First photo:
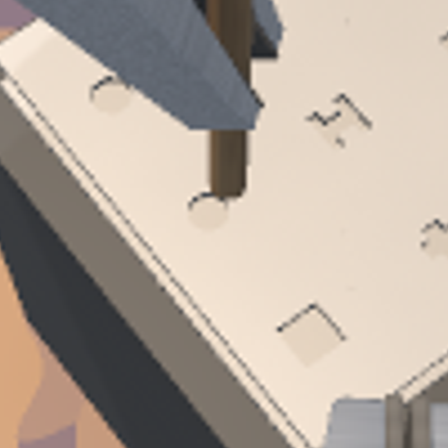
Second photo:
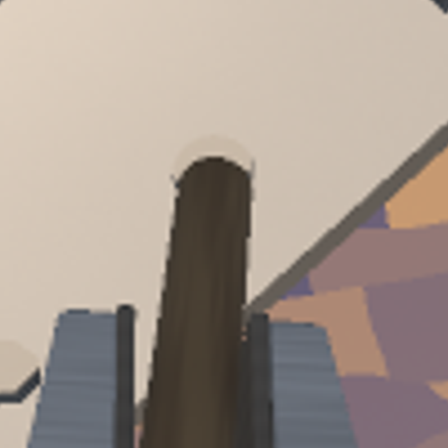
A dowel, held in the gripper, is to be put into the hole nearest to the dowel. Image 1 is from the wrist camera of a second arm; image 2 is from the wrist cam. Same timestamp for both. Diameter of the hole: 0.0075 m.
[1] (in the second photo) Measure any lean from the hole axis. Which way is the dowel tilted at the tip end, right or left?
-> Right
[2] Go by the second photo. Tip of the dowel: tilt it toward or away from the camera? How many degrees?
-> Toward, 2°
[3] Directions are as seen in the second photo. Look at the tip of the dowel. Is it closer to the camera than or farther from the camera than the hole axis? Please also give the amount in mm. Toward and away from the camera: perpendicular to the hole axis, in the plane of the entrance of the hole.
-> 3.7 mm closer
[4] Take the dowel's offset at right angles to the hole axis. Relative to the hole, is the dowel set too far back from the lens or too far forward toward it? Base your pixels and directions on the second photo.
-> Too far forward toward the lens, 3.7 mm.
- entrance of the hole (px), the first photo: (208, 211)
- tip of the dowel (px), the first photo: (228, 184)
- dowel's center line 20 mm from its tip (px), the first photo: (229, 114)
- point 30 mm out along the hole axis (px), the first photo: (202, 129)
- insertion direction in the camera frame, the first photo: [-0.01, 0.35, 0.94]
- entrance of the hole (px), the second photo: (213, 172)
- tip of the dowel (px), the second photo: (214, 190)
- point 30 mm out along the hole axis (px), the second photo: (241, 353)
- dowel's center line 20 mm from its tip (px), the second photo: (201, 313)
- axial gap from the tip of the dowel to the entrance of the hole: 10.5 mm
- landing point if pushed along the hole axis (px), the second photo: (206, 136)
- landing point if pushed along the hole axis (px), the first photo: (229, 211)
